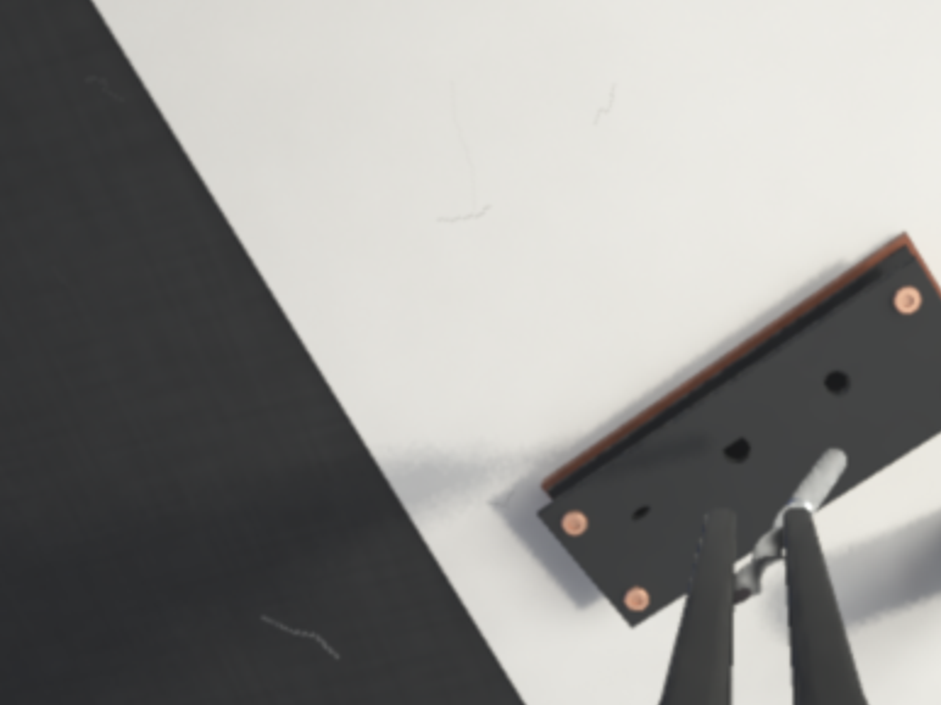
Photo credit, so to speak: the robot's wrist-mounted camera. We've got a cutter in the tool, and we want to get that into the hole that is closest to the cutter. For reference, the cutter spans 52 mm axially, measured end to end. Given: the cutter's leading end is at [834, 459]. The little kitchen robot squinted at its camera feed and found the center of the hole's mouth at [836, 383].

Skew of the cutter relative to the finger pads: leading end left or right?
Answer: Right
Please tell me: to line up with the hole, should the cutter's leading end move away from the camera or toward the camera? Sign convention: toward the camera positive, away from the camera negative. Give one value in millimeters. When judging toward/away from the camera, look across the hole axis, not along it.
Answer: 3.0
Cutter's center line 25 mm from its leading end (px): [794, 516]
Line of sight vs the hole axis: 16°
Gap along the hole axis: 33.1 mm
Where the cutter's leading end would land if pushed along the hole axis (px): [822, 402]
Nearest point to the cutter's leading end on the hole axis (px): [850, 438]
